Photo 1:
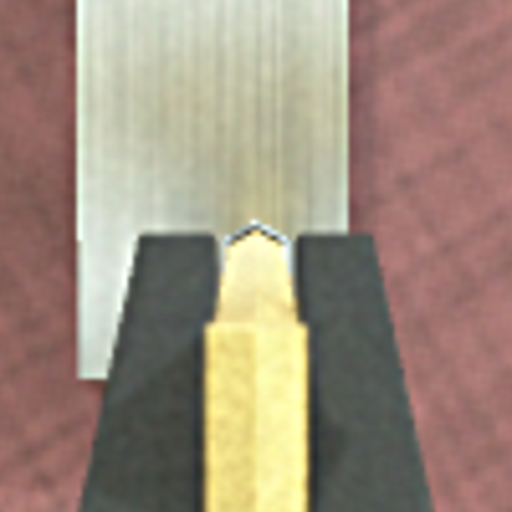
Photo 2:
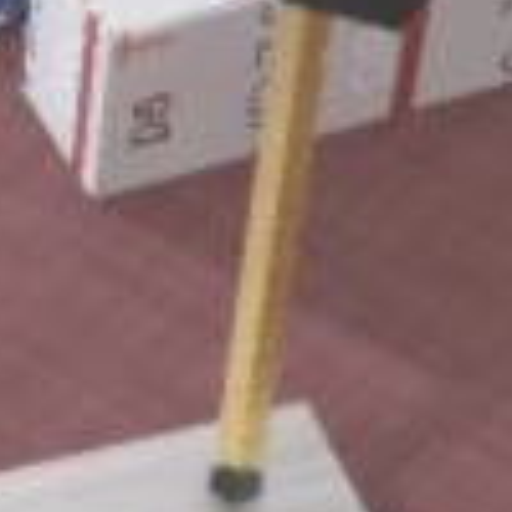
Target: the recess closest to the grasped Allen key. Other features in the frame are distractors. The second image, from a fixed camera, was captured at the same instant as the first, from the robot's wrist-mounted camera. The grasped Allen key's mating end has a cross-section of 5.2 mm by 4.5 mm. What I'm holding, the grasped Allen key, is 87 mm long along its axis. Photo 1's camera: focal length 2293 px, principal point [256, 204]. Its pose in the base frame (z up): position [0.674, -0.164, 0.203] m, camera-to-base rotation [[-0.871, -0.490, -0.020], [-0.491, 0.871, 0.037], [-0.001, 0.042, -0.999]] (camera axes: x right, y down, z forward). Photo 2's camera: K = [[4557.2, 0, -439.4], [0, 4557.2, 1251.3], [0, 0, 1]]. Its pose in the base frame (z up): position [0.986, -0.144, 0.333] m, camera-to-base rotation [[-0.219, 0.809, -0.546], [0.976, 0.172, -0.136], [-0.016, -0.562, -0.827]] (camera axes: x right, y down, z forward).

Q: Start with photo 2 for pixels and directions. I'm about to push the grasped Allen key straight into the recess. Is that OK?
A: Yes. It's lined up and straight, so push it straight in.
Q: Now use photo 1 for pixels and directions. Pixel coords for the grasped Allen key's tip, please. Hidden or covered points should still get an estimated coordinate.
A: [255, 262]
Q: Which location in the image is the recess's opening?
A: [255, 259]
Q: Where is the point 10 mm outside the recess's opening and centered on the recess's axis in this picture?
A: [255, 267]
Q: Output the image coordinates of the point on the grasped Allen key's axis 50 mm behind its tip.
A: [255, 315]
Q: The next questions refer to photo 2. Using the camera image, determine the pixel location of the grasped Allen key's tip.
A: [240, 452]
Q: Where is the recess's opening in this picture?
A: [236, 480]
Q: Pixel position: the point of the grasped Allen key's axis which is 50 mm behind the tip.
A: [301, 50]
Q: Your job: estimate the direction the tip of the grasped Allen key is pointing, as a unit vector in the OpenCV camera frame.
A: [0.02, 0.56, 0.83]
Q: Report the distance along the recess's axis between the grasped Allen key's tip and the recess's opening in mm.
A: 3.9 mm
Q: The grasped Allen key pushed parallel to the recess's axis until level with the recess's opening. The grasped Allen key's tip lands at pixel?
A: [236, 480]
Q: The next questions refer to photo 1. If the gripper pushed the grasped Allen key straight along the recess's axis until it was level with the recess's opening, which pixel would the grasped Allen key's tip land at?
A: [256, 259]
